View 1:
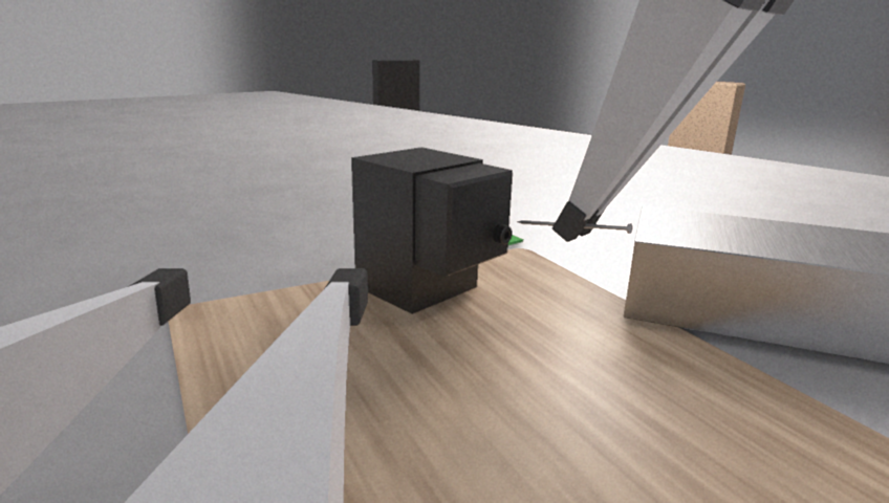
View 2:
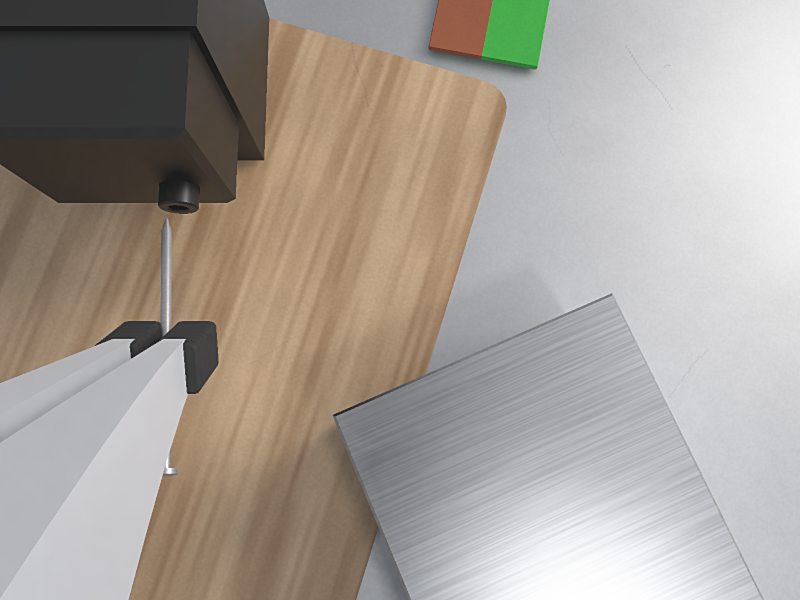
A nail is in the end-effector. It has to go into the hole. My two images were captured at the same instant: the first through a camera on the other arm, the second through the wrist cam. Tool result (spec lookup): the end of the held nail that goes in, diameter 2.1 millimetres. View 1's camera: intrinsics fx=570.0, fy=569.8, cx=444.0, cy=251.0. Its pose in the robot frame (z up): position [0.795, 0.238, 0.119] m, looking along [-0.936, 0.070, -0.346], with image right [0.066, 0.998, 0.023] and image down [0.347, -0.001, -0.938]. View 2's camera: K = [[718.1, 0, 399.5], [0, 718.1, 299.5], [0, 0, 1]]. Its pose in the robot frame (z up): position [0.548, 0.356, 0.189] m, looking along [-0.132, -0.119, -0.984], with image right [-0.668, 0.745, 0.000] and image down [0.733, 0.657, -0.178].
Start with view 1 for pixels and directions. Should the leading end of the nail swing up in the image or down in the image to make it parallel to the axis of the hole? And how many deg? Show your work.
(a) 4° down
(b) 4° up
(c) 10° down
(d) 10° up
Leading end at (516, 221)
50 mm back along its center line: (622, 228)
If it were straight, that would be at (615, 249)
The difference has a component of 22.8 px up in the image
At about 2.5 px/mm, that's 22.8 / 2.5 = 9.1 mm
Its back end leans asin(9.1 / 50) = 10° that way, so its leading end points down in the image
So: d

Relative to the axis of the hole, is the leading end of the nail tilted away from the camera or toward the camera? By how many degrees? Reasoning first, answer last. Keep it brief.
If it were straight, the nail would be seen about 55° from end-on
It's seen about 58° from end-on
Its back end leans 58 - 55 = 3° away from the camera, so its leading end points toward the camera
So: Toward, 3°

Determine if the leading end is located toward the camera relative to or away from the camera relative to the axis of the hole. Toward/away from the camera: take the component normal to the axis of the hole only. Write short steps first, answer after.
View 1: leading end at (516, 221), hole at (507, 235)
View 2: leading end at (166, 217), hole at (178, 208)
Let g be the gap along the axis, d the offset away from view 1's camera, and s the offset downward in view 1
s ≈ -7.3 mm
In view 1 it looks 2.0 mm out along the axis: 0.82 g + 0.57 d + 0.01 s = 2.0
In view 2 it looks -2.3 mm across the axis (right is positive): 1.0 d - 0.07 s = -2.3
Solving: g = 4.5 mm, d = -2.8 mm
So: Toward
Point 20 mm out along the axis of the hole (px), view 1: (542, 246)
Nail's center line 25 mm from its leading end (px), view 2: (166, 329)
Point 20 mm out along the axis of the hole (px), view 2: (173, 296)
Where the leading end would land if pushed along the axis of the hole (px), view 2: (167, 197)
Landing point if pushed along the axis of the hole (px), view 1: (508, 219)
